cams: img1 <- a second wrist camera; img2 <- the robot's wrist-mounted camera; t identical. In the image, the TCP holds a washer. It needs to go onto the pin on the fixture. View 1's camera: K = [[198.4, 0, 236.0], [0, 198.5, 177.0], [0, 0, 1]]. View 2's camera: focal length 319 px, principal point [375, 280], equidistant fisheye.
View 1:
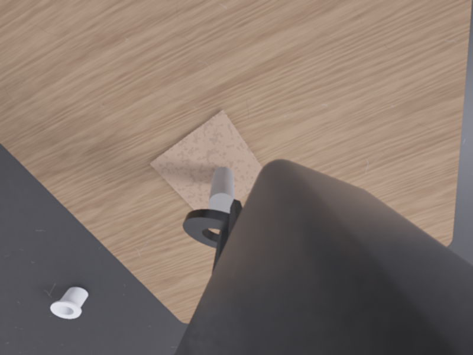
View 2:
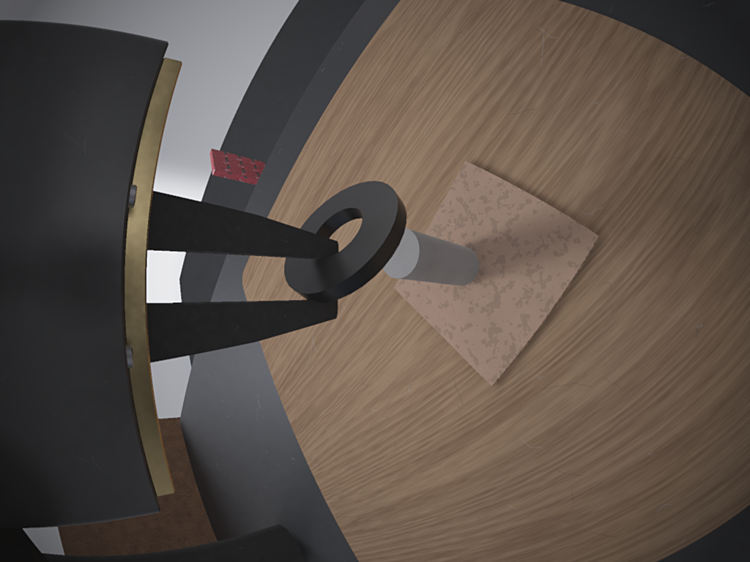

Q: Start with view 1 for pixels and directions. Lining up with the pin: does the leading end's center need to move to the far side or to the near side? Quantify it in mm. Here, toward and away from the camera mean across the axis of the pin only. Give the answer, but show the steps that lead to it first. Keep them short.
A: View 1: leading end at [220, 228], pin at [221, 204]
View 2: leading end at [346, 242], pin at [398, 252]
Let g be the gap along the axis, d the offset away from view 1's camera, and s the offset to the right in view 1
s ≈ 0.3 mm
In view 1 it looks 15.4 mm out along the axis: 0.56 g + 0.83 d = 15.4
In view 2 it looks 0.1 mm across the axis (down is positive): -0.88 d + 0.47 s = 0.1
Solving: g = 27.4 mm, d = 0.0 mm
=> 0.0 mm

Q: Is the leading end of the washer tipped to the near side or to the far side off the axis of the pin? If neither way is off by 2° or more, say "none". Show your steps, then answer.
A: If it were straight, the washer would be seen about 41° from end-on
It's seen about 67° from end-on
Its back end leans 67 - 41 = 26° to the far side, so its leading end points to the near side
=> near side

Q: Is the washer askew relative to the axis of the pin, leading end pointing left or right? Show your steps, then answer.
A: Leading end at [220, 228]
10 mm back along its center line: [216, 242]
If it were straight, that would be at [219, 239]
The difference has a component of 3.5 px left
At about 1.62 px/mm, that's 3.5 / 1.62 = 2.2 mm
Its back end leans asin(2.2 / 10) = 13° that way, so its leading end points right
=> right

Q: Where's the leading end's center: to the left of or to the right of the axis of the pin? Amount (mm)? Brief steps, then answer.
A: Leading end at [220, 228], pin at [221, 204]
Gap along the axis ≈ 27.2 mm
Pushed straight on, it lands at [222, 204]
Its miss has a component of 0.4 px right
Scale that way ≈ 1.28 px/mm
Offset = 0.4 / 1.28 = 0.3 mm
=> 0.3 mm right
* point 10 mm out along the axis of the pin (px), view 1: [221, 212]
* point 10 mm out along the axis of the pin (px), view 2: [381, 249]
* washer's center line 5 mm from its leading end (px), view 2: [337, 233]
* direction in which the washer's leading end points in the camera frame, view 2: [0.54, 0.53, 0.66]
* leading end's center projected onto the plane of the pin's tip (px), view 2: [398, 252]

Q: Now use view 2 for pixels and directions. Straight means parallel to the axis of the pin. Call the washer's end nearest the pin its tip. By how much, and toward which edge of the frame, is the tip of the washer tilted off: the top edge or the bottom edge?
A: 28° toward the bottom edge
